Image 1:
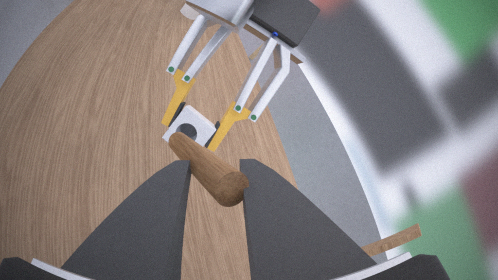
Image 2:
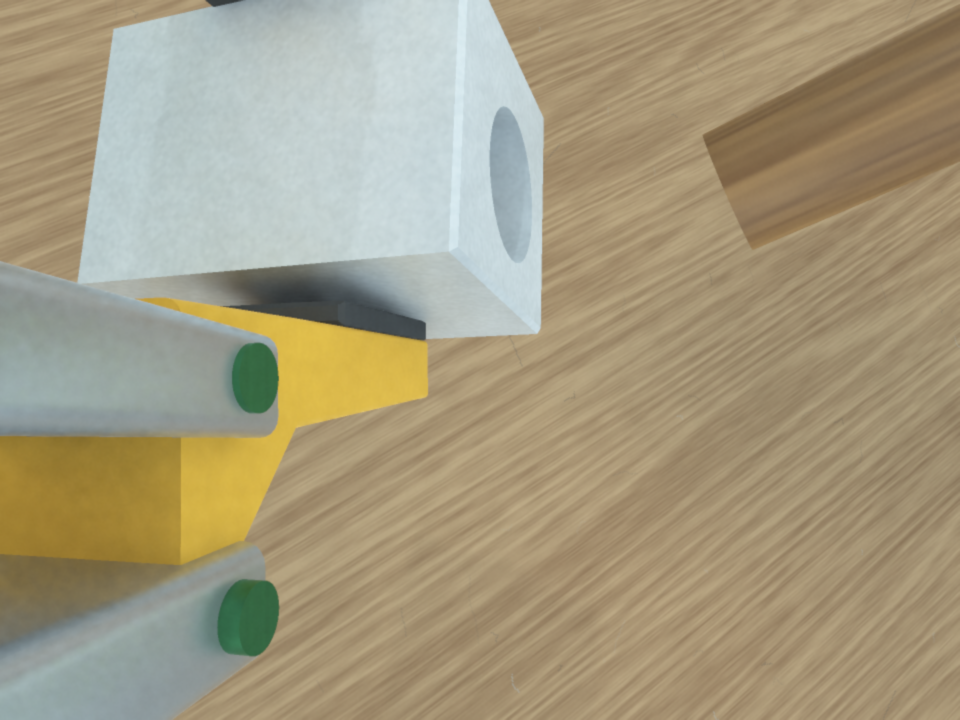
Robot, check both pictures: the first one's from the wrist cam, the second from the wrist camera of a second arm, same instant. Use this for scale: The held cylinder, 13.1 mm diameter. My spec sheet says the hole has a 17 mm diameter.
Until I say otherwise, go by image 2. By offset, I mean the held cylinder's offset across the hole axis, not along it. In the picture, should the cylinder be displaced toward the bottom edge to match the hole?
No
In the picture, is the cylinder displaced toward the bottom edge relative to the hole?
Yes
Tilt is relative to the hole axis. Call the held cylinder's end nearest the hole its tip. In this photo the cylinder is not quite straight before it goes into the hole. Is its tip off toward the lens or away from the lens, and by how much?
Away from the lens, 2.7°
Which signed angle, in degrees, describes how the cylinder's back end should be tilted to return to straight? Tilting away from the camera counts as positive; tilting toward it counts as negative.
+2.7°
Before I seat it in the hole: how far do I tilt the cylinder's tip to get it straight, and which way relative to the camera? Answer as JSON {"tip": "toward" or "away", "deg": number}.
{"tip": "toward", "deg": 2.7}
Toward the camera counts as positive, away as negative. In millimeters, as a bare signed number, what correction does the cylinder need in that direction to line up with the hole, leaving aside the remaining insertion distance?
2.2
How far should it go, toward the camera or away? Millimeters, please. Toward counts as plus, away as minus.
+2.2 mm
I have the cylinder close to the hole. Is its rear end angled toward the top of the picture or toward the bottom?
Top
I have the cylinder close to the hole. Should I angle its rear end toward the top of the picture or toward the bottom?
Bottom
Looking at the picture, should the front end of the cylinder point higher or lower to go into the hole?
higher
